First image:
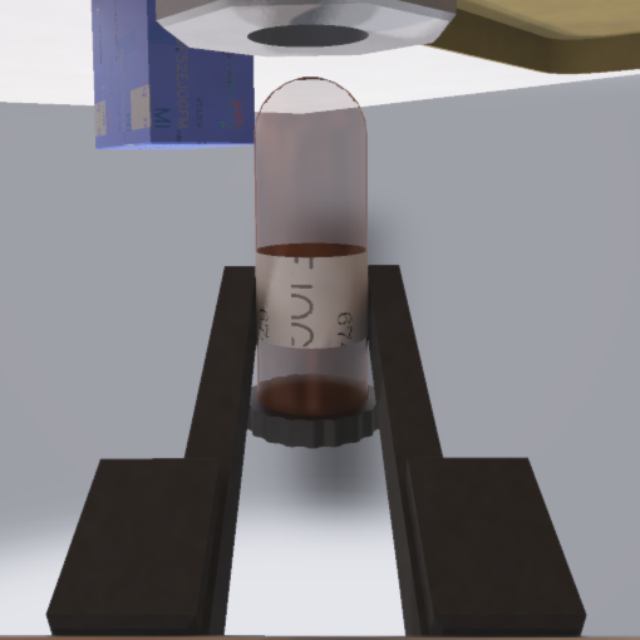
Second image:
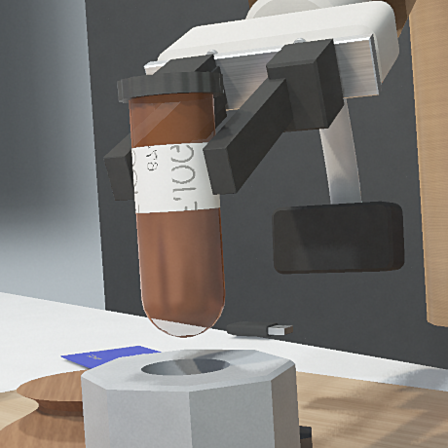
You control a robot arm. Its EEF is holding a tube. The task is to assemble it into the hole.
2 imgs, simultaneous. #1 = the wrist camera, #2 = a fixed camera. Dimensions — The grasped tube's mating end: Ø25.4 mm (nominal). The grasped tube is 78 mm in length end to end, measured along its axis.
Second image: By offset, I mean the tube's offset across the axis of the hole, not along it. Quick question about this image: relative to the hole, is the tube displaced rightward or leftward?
It's displaced rightward.
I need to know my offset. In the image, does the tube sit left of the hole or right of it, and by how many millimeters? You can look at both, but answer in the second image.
Right of it, 1 mm
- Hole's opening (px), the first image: [307, 36]
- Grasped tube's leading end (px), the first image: [310, 77]
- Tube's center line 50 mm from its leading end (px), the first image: [311, 300]
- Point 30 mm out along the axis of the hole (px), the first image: [308, 172]
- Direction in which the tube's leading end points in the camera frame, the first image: [-0.01, -1.00, -0.08]
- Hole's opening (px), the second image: [185, 366]
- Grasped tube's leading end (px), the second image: [186, 336]
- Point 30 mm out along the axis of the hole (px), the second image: [179, 267]
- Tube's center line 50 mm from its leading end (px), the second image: [175, 171]
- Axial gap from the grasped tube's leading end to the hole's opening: 9 mm
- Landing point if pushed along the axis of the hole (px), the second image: [187, 366]
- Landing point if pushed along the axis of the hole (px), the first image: [309, 36]
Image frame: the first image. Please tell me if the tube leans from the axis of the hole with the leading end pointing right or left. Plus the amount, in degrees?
0 deg
